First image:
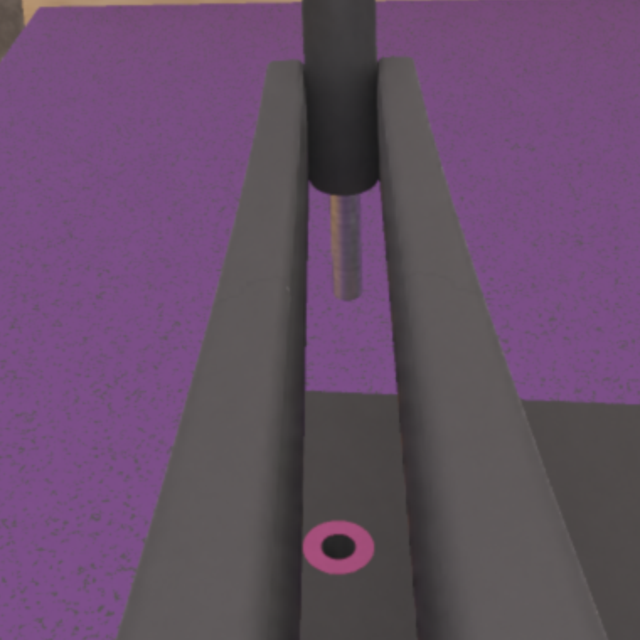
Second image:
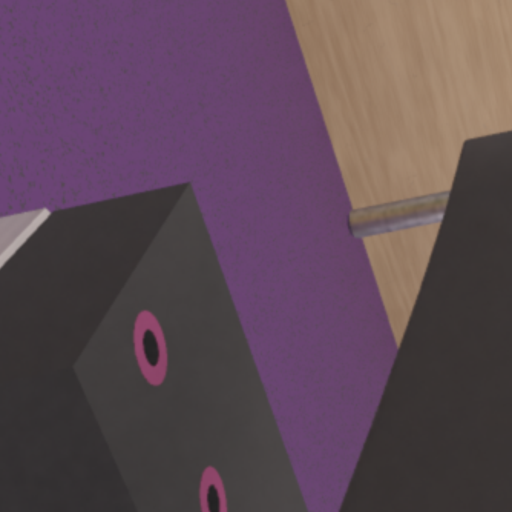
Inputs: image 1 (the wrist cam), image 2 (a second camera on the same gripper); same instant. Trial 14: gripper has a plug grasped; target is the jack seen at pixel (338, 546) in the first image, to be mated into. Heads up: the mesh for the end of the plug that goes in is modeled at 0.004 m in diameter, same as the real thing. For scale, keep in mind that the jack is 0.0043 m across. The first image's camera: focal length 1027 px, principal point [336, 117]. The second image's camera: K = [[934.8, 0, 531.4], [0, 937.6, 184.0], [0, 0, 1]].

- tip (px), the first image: [347, 295]
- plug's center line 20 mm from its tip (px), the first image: [343, 164]
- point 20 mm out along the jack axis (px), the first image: [339, 407]
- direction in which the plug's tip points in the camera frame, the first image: [0.03, 0.89, 0.45]
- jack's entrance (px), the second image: [150, 347]
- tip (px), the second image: [350, 225]
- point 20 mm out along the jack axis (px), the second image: [323, 309]
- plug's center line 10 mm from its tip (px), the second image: [421, 210]
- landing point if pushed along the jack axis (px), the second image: [195, 258]
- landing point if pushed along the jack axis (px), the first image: [346, 428]

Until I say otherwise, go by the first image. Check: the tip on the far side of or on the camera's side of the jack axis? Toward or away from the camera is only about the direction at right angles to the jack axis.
far side

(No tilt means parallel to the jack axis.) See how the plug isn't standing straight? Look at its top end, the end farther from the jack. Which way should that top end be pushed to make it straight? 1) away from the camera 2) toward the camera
1

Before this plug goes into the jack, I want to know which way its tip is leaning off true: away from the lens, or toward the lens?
Away from the lens

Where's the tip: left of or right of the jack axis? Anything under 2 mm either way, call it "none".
none

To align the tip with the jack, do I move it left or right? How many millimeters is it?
1 mm left

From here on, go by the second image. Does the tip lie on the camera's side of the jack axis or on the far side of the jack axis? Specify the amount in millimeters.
20 mm to the far side
